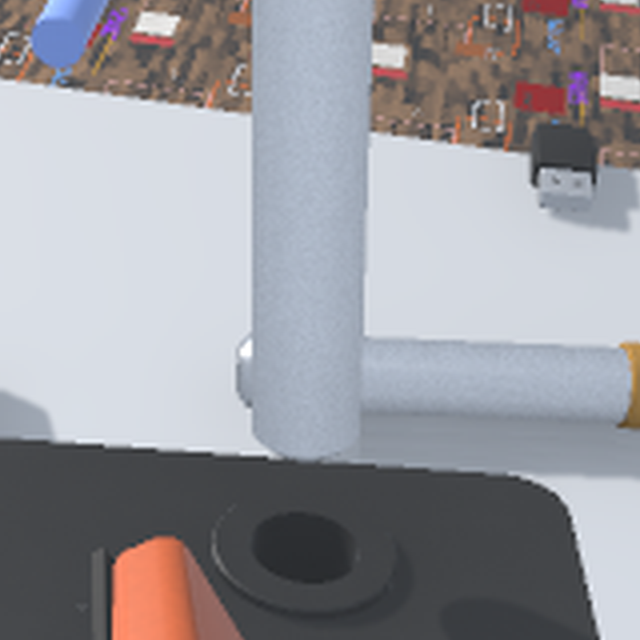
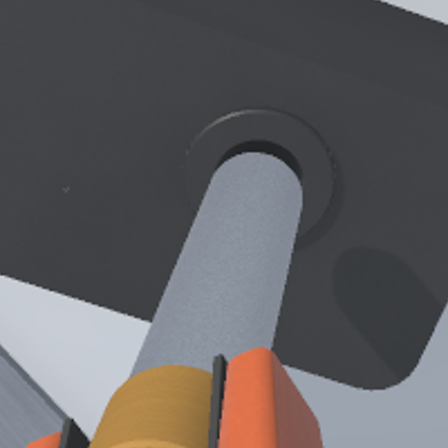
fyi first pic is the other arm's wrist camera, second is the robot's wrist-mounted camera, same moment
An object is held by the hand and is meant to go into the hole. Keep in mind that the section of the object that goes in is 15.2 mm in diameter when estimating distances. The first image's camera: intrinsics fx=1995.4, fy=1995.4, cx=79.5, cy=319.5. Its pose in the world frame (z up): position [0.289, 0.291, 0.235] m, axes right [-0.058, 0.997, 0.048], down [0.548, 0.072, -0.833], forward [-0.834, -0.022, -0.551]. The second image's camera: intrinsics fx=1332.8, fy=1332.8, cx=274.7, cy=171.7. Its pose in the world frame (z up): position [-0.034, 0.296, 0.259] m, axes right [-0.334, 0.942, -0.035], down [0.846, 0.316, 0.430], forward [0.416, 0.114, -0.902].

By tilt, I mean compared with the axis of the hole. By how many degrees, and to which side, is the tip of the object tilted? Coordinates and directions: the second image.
4° to the right
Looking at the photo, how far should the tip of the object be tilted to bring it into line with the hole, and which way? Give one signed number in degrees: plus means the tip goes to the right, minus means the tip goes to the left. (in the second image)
-4°
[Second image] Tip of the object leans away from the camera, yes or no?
Yes
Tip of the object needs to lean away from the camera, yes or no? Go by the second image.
No
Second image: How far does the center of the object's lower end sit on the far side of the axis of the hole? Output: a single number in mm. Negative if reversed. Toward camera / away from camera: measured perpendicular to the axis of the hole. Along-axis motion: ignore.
-5
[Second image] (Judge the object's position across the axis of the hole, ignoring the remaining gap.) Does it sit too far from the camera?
No.
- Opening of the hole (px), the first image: (304, 547)
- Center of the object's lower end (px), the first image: (305, 440)
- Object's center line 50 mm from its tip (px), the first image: (311, 114)
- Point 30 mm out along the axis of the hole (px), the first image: (328, 377)
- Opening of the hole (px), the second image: (258, 181)
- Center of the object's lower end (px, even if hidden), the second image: (256, 193)
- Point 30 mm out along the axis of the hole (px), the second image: (249, 266)
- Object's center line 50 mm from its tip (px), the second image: (214, 327)
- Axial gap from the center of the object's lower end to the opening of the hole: 15 mm
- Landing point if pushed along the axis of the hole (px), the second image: (261, 153)
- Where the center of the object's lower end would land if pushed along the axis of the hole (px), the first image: (294, 523)
